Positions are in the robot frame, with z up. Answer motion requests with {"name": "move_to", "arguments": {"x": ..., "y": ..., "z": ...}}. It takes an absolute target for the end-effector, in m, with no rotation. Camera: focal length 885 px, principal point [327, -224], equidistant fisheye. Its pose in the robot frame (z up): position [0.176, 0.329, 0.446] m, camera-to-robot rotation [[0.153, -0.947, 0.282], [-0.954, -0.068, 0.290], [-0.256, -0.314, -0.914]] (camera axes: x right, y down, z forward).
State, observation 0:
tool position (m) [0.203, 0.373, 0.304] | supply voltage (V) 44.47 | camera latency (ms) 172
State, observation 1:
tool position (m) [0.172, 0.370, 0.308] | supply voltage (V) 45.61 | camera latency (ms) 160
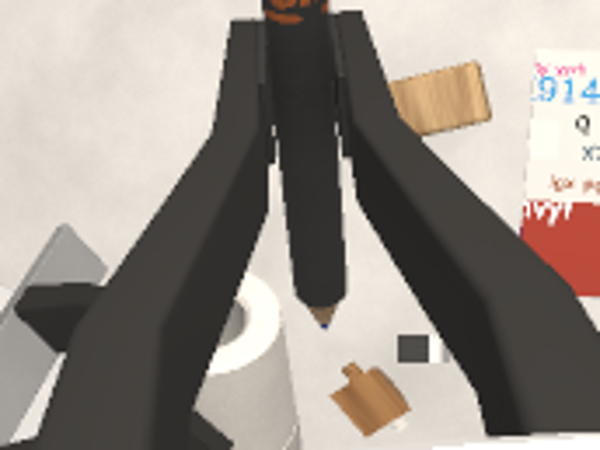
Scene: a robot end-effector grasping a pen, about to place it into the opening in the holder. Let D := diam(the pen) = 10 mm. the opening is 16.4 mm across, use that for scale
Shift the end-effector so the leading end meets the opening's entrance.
{"name": "move_to", "arguments": {"x": 0.167, "y": 0.396, "z": 0.304}}

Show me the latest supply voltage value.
45.61 V

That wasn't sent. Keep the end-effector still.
{"name": "move_to", "arguments": {"x": 0.172, "y": 0.370, "z": 0.308}}
